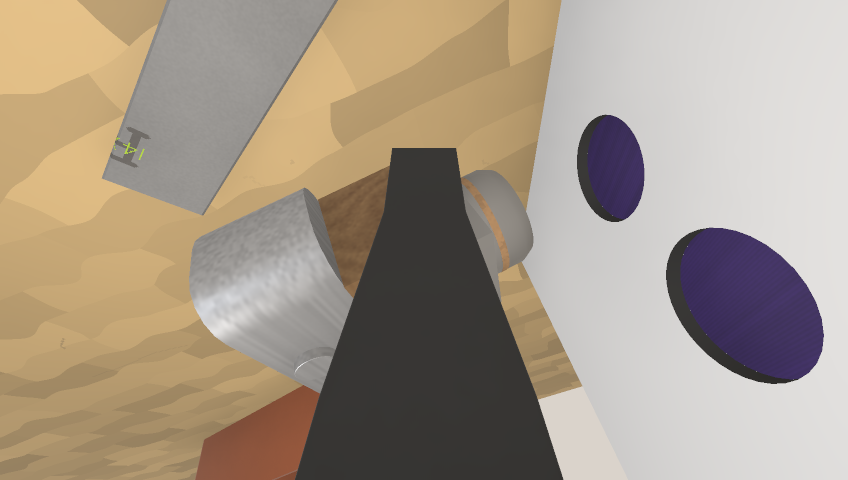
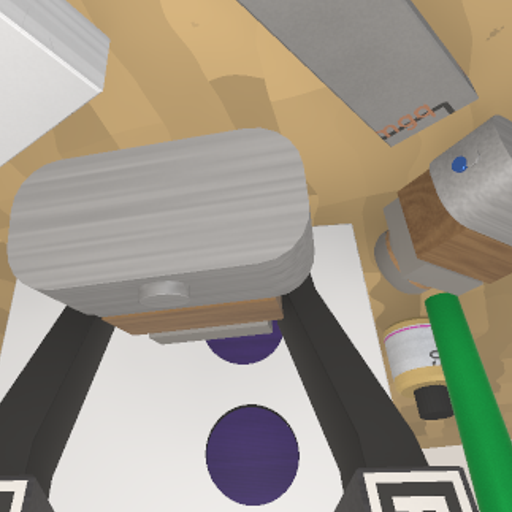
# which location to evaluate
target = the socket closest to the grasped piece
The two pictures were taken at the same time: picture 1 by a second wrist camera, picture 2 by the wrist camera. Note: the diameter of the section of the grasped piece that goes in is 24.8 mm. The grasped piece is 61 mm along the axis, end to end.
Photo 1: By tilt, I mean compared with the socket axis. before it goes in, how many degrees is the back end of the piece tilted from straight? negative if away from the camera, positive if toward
+3°
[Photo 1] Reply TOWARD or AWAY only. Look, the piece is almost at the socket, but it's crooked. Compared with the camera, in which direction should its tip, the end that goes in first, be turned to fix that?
TOWARD
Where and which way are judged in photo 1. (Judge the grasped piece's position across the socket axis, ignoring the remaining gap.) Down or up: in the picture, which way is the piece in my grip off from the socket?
down
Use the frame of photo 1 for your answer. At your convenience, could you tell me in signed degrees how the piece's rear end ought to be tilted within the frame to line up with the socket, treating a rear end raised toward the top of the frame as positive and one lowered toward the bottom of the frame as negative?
+14°
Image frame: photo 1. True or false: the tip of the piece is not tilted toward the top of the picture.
False
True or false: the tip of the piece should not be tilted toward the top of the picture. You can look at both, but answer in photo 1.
True
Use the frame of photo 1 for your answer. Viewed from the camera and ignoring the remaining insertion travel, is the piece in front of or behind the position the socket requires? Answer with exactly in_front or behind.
behind
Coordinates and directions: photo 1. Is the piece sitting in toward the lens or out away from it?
out
